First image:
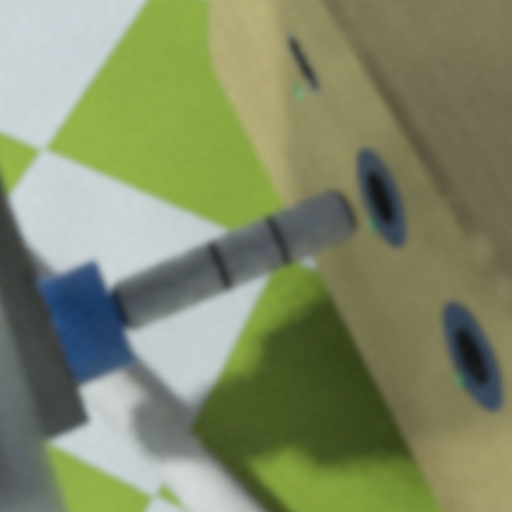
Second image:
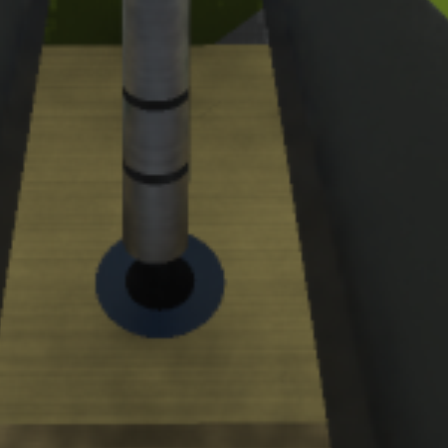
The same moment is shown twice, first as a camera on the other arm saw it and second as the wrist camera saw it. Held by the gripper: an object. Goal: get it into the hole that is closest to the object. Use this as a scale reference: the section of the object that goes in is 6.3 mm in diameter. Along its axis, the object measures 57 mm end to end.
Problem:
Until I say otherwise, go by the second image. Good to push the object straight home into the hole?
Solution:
Not yet. Swing the object's tail end 10° toward the camera, pivoting on its leading end. Then push it straight in.
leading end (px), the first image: [349, 209]
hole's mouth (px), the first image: [380, 197]
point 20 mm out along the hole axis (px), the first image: [228, 249]
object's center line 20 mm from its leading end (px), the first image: [195, 275]
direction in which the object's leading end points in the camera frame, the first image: [0.92, -0.38, 0.10]
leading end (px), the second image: [155, 249]
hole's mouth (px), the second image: [159, 280]
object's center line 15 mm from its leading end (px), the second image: [155, 106]
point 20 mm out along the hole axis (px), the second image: [159, 117]
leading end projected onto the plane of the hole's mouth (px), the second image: [156, 284]
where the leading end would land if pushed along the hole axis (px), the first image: [382, 198]
